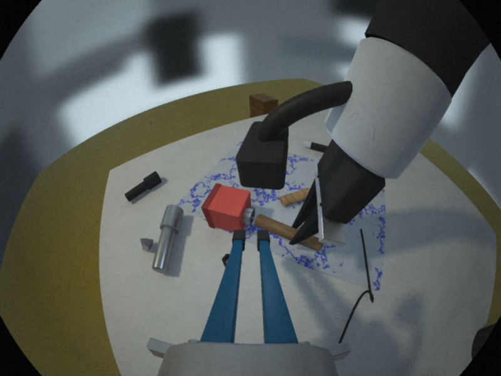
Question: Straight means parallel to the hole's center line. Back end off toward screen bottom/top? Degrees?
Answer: Toward screen bottom, 10°

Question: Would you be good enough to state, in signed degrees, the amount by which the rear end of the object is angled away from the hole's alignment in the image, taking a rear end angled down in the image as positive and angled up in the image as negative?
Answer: +10°
